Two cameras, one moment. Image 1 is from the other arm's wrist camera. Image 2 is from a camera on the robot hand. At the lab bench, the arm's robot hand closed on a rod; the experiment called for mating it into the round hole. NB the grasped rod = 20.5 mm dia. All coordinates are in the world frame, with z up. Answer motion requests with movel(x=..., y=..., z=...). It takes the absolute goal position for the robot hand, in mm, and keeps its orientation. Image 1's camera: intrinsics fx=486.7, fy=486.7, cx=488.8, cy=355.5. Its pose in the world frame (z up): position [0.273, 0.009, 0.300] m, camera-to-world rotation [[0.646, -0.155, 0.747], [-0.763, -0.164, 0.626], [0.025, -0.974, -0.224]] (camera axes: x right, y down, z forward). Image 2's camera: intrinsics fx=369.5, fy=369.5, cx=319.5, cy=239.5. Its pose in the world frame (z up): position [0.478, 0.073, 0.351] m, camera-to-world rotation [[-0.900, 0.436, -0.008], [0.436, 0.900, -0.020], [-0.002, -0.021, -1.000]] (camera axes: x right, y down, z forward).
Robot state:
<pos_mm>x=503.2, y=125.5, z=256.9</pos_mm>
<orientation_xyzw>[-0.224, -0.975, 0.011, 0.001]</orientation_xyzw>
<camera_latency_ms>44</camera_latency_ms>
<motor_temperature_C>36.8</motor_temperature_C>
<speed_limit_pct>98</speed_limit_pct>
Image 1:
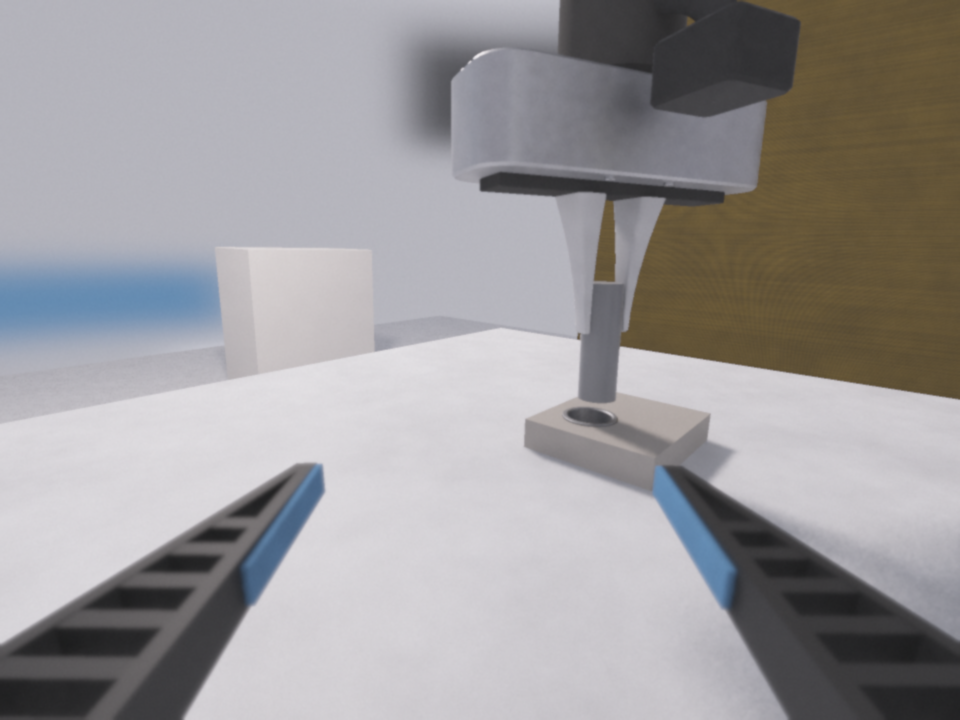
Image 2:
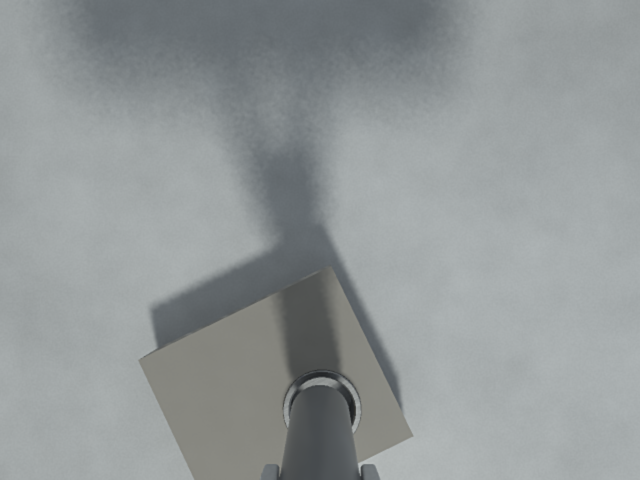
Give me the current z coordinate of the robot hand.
256.9 mm

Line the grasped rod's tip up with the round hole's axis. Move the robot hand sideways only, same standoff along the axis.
movel(x=504.0, y=129.1, z=256.9)
